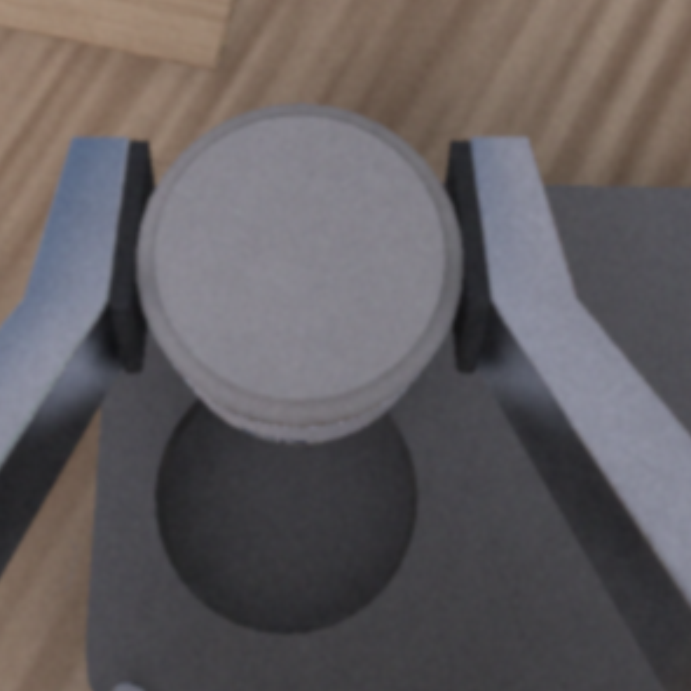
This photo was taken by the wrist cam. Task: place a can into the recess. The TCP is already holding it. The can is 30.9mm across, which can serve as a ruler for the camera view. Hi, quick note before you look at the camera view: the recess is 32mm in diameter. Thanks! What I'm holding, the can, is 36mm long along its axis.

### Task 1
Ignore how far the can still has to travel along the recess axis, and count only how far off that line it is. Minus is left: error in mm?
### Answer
1.6 mm

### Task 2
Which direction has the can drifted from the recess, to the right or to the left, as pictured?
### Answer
It has drifted to the right.

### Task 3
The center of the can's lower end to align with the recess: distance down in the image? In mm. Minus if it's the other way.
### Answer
21.0
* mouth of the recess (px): [286, 494]
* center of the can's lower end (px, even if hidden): [299, 316]
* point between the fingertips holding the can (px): [299, 175]
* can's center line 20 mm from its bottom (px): [299, 285]
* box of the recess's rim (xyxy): [155, 363, 416, 633]
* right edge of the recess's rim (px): [417, 494]
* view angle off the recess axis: 1°
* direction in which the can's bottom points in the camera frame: [0.00, 0.27, 0.96]

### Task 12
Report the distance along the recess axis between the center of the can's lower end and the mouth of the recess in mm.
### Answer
Can't tell exactly when looking along the axis: about 0 to 12 mm. A side view would help.
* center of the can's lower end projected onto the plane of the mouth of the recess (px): [299, 323]
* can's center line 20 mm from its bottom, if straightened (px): [299, 285]
